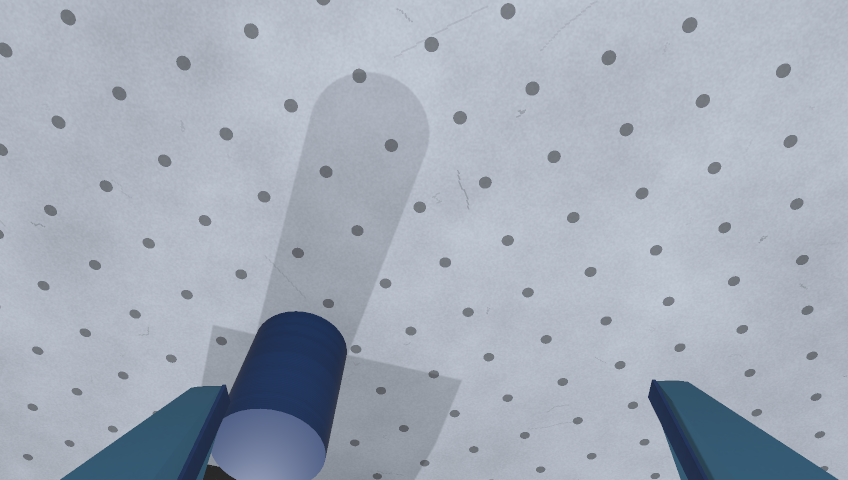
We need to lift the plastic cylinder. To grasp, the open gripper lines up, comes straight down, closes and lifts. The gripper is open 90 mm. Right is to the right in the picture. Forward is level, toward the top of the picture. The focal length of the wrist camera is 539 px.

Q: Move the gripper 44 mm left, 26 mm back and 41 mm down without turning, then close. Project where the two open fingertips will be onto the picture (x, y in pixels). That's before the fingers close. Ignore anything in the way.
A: (144, 360) and (439, 356)

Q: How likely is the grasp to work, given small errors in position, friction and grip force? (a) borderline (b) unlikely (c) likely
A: c

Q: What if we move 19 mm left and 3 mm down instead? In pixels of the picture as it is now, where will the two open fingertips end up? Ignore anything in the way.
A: (147, 383) and (557, 378)

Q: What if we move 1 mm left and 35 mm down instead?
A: (266, 300) and (598, 295)

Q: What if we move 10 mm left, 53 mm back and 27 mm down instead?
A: (253, 458) and (548, 456)

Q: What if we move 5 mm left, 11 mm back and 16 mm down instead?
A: (236, 380) and (598, 376)

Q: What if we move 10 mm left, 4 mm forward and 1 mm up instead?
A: (174, 384) and (604, 379)

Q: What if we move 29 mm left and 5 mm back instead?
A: (99, 409) and (509, 404)
